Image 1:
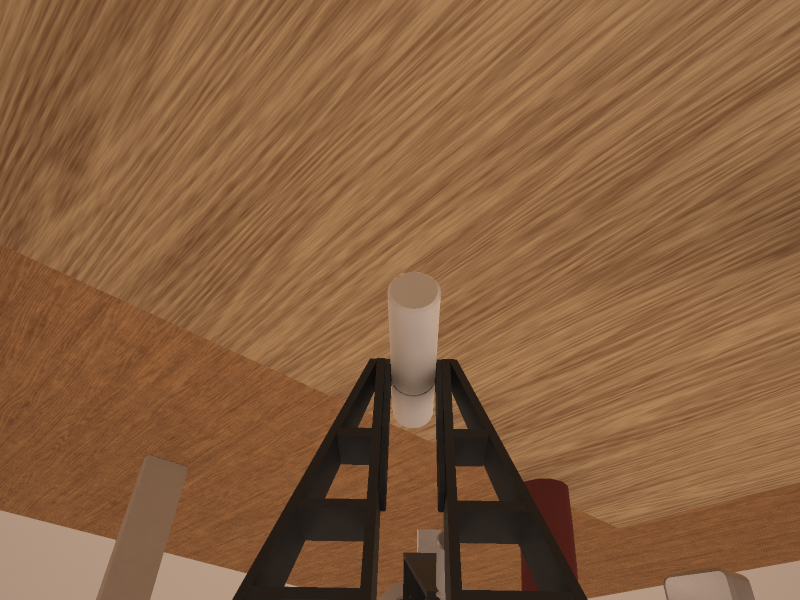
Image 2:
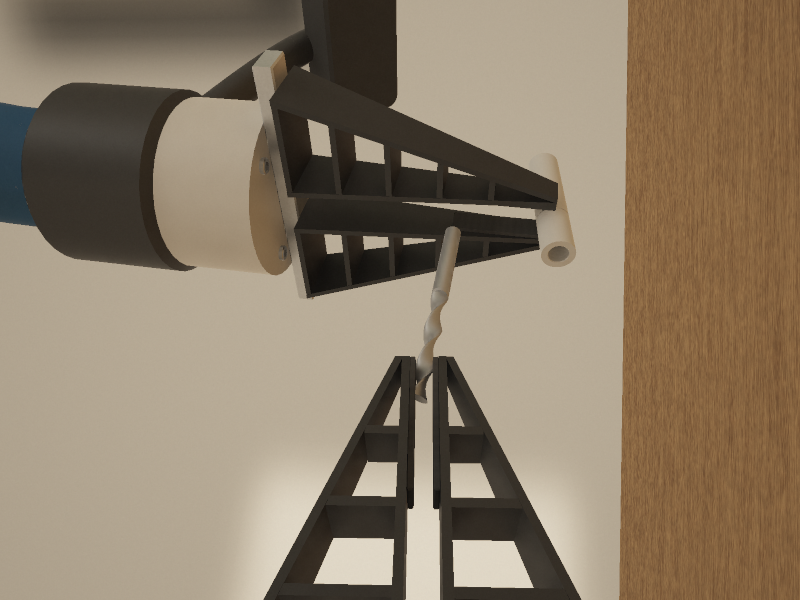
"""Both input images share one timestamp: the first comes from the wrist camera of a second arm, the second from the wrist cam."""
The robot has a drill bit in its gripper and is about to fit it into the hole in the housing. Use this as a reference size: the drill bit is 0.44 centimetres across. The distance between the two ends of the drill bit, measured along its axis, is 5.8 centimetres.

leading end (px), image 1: [446, 539]
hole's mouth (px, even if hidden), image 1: [412, 409]
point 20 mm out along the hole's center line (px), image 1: [412, 444]
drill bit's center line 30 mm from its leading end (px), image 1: [444, 590]
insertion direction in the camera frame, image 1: [0.00, -0.63, -0.78]
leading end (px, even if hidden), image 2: [453, 231]
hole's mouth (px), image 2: [558, 254]
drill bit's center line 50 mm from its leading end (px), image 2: [425, 367]
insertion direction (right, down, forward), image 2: [0.07, -0.70, 0.71]
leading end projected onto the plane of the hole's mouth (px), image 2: [453, 230]
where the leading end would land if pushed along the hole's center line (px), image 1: [447, 538]
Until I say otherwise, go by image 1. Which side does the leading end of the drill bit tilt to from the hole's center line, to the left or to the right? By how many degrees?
left, 2 degrees
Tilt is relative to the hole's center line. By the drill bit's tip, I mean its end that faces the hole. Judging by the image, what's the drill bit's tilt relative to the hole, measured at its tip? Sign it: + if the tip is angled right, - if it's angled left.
-2°
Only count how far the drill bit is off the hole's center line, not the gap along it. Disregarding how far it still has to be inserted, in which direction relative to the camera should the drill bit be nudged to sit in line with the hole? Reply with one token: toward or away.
away
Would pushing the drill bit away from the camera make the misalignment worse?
No
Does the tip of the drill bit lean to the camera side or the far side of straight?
It leans to the far side, by 6°.
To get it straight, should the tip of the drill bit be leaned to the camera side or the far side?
Lean it 6° to the camera side.
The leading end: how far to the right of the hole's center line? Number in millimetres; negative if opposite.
10
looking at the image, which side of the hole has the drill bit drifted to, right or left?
right
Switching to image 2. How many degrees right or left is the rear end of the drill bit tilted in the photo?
6° left.
